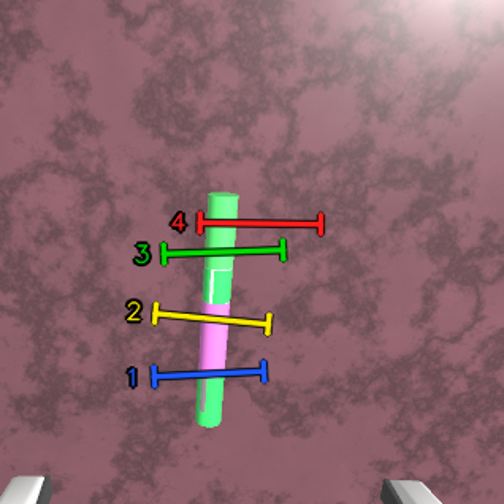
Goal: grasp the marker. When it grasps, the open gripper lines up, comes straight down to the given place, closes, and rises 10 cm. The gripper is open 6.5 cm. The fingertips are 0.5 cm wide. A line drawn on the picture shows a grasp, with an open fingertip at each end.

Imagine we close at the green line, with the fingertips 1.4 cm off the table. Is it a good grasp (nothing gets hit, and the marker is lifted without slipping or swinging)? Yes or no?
No
